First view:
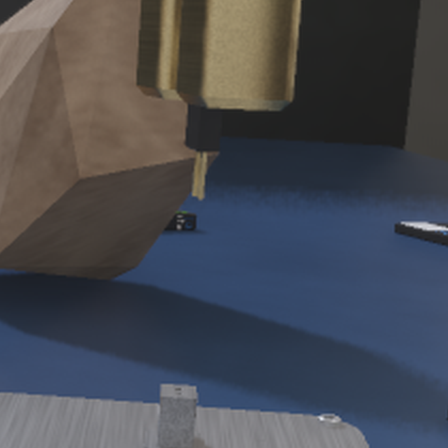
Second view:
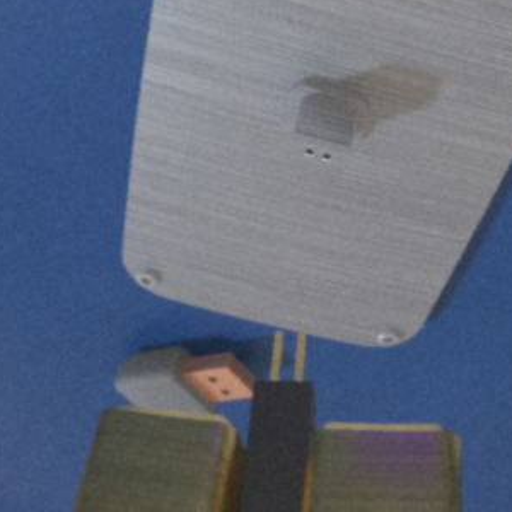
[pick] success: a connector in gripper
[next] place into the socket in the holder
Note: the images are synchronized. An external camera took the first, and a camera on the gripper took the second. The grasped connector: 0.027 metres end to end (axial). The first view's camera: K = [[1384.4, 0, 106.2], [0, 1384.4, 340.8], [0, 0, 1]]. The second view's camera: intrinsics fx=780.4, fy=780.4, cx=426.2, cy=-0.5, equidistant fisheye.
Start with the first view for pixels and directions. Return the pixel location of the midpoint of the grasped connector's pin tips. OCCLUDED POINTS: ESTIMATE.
(197,197)

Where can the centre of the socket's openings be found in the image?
(178,391)

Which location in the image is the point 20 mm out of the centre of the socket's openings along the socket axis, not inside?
(188,268)

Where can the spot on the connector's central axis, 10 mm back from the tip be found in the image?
(203,132)

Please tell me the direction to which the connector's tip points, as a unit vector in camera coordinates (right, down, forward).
[-0.07, 0.96, 0.26]

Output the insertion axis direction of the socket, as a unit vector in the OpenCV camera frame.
[-0.06, 0.97, 0.22]

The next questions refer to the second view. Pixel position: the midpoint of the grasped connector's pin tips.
(290,333)

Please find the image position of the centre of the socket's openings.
(318,154)

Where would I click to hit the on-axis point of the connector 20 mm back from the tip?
(277,494)

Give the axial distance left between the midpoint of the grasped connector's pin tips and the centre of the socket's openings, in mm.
31.4 mm

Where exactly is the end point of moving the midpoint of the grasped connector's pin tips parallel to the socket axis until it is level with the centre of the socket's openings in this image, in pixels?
(319,152)

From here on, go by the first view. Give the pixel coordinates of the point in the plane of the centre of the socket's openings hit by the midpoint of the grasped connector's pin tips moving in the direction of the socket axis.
(182,391)

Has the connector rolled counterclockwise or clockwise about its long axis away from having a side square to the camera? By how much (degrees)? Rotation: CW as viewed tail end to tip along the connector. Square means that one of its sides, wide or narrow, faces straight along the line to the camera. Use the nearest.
Hard to tell from this view: probably between 1° counterclockwise and 48° counterclockwise. I'd look again from closer, or from another side.

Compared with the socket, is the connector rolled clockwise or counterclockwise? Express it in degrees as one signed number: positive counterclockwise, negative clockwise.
18

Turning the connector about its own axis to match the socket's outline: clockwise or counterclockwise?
Clockwise

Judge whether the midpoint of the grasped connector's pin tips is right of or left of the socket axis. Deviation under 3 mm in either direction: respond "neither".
neither

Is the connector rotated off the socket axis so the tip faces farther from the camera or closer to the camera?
Farther

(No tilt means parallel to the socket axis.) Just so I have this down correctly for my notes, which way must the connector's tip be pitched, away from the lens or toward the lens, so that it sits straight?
Toward
